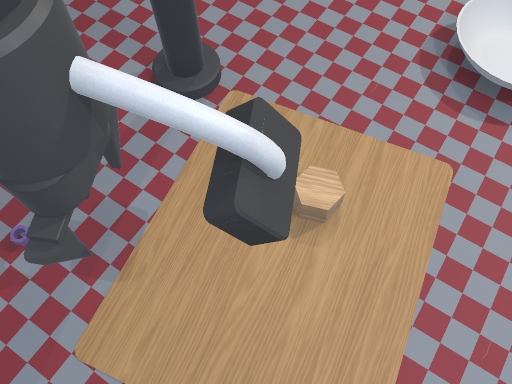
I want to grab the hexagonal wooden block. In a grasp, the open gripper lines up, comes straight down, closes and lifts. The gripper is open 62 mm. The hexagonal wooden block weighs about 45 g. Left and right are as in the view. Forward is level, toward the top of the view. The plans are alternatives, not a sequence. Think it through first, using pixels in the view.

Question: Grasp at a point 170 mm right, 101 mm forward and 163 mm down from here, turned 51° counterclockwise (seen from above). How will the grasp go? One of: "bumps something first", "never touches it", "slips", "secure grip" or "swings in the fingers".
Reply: Open fingertips: (298, 171) and (340, 208)
Their height above the table: 31 mm
Way in: clear.
The fingers overlap it by 4 mm from their tips.
Width at the pads: 49 mm
Once gripped, the pads press on it head-on.
Weight: about 45 g
Center of mass: (317, 194), 1 mm horizontally from the middle of where it's gripped
The pads can hold that.
Answer: secure grip

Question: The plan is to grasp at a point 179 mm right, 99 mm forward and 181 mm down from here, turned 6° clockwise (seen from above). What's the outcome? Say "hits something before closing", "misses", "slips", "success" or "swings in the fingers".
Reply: Open fingertips: (319, 223) and (330, 175)
Their height above the table: 13 mm
Way in: clear.
The fingers overlap it by 22 mm from their tips.
Width at the pads: 49 mm
Once gripped, the pads press on it head-on.
Weight: about 45 g
Center of mass: (317, 194), 10 mm horizontally from the middle of where it's gripped
The pads can hold that.
Answer: success

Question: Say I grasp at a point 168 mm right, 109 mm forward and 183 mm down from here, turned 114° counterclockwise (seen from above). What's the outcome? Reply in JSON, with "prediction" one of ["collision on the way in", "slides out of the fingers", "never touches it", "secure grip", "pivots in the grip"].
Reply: Open fingertips: (289, 198) and (340, 185)
Their height above the table: 11 mm
Way in: clear.
The fingers overlap it by 24 mm from their tips.
Width at the pads: 49 mm
Once gripped, the pads press on it head-on.
Weight: about 45 g
Center of mass: (317, 194), 7 mm horizontally from the middle of where it's gripped
The pads can hold that.
Answer: {"prediction": "secure grip"}
